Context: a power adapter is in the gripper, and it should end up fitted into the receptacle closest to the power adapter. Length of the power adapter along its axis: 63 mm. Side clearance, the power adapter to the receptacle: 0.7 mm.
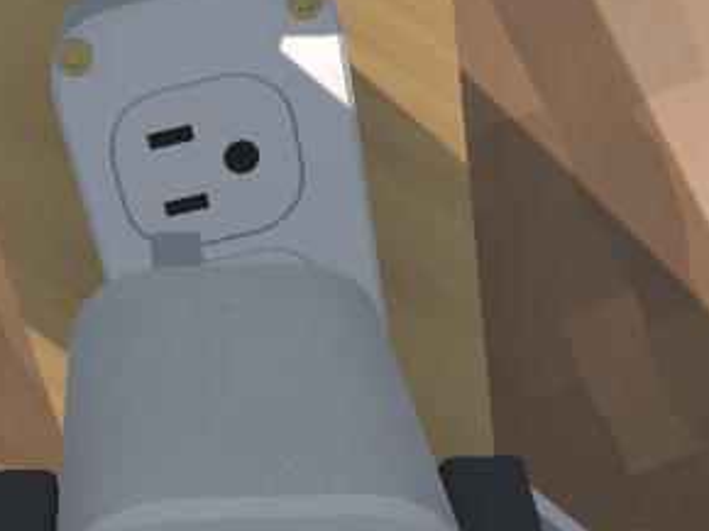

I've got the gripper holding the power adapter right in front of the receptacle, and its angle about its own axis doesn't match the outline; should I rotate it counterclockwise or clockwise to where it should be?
Rotate it 12° counterclockwise.
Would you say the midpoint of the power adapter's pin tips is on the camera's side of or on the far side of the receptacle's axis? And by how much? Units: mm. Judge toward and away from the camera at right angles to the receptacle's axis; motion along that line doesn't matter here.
Camera's side, 6.0 mm
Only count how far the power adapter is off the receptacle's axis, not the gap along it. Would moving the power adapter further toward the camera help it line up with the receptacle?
No
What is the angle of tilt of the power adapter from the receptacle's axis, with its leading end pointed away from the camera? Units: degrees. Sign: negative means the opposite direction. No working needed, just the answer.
0
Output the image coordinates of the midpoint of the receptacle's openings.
[207, 164]
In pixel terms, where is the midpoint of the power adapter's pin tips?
[214, 279]
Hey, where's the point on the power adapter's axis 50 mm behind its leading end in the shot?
[248, 518]
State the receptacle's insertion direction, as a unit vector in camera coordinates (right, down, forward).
[-0.02, -0.56, 0.83]
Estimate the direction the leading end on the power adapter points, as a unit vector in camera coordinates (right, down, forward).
[-0.02, -0.56, 0.83]
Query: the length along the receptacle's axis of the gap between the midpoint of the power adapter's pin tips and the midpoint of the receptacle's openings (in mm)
52.7 mm
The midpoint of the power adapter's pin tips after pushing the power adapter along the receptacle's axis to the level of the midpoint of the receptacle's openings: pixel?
[192, 133]
